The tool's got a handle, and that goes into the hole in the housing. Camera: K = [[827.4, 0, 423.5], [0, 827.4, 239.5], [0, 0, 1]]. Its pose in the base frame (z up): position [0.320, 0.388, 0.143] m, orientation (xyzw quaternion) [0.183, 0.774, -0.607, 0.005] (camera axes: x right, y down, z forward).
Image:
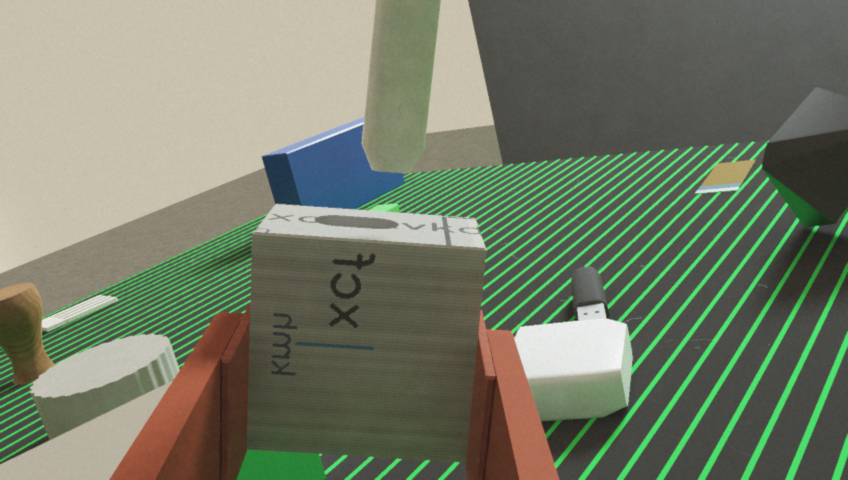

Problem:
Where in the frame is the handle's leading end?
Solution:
(390,171)
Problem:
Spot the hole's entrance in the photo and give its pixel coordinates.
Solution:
(356,221)
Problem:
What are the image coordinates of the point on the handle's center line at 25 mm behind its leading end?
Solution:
(407,10)
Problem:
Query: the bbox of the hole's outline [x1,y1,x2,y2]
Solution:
[314, 215, 398, 229]
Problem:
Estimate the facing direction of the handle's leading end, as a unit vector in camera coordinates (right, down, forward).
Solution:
[-0.11, 0.98, 0.19]
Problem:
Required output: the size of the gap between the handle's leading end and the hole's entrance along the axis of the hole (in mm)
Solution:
9 mm
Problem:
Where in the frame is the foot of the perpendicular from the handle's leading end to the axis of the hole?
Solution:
(359,167)
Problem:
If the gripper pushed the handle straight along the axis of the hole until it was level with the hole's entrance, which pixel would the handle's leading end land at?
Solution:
(387,226)
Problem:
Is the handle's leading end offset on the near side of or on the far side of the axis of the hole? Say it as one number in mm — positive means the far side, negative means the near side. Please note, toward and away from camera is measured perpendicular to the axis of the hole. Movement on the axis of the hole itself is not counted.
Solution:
-2
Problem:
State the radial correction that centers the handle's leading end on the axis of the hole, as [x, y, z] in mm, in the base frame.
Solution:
[4.2, -2.8, 1.5]
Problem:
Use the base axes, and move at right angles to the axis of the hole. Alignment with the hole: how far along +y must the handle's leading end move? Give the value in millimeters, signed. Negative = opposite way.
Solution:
-3
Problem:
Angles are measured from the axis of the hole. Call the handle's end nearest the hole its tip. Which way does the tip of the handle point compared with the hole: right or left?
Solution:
Left
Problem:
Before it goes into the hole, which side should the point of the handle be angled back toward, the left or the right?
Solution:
It should be angled back toward the right.
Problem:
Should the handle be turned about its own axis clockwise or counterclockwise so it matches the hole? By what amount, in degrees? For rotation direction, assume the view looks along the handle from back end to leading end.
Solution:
clockwise, 22.7 degrees
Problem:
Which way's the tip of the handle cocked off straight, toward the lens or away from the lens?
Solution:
Toward
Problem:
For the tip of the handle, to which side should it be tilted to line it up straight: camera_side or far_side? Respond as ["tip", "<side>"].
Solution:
["tip", "far_side"]
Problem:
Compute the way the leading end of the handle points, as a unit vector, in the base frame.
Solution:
[0.35, -0.01, -0.94]
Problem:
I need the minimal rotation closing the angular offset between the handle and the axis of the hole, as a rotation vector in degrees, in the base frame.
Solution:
[-3, 3, -1]
